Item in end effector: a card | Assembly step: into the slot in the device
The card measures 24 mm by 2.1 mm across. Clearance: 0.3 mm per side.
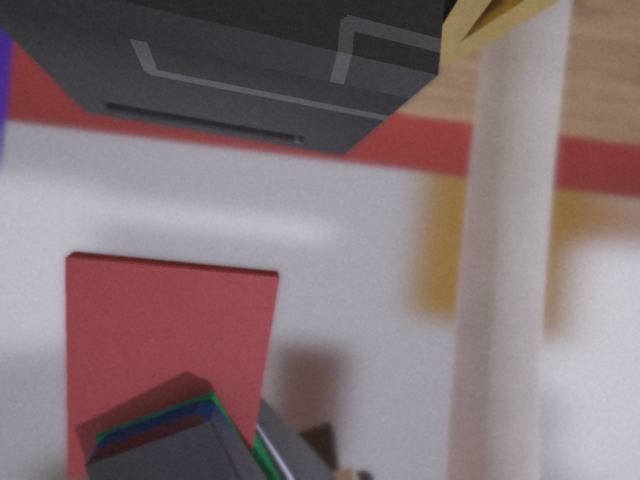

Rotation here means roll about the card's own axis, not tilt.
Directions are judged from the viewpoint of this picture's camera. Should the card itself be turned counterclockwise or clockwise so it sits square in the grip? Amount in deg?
6 degrees clockwise
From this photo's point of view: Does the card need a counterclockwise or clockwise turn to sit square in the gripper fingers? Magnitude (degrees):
6 degrees clockwise
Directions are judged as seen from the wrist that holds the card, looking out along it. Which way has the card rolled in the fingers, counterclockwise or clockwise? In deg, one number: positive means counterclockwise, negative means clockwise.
-6
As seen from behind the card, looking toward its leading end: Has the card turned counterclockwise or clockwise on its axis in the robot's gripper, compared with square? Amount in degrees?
6 degrees clockwise
